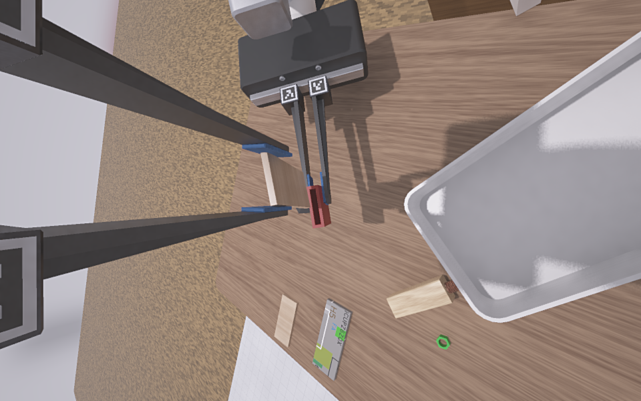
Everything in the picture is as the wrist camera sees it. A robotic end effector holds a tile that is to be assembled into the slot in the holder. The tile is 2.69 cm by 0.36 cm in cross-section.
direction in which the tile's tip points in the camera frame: [0.21, 0.05, 0.98]
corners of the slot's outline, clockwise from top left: (309, 189), (315, 188), (320, 224), (315, 224)
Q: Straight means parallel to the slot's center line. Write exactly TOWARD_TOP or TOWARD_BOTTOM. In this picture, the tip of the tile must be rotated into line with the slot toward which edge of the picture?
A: TOWARD_TOP
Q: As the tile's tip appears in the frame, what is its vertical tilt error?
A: Tip tilted down
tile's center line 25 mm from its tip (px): (294, 186)
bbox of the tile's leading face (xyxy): [298, 172, 310, 208]
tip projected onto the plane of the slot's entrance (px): (307, 190)
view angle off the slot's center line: 14 degrees
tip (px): (304, 190)
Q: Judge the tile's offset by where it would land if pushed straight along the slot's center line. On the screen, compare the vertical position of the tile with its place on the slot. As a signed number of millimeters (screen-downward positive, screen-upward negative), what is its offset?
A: -12.3 mm
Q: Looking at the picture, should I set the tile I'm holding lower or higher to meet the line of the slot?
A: lower
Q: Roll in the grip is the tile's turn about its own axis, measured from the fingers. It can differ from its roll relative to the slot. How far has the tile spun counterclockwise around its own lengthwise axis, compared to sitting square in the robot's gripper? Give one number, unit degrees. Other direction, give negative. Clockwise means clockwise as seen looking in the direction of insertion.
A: 14
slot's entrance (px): (315, 206)
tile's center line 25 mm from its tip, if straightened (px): (293, 188)
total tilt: 2 degrees
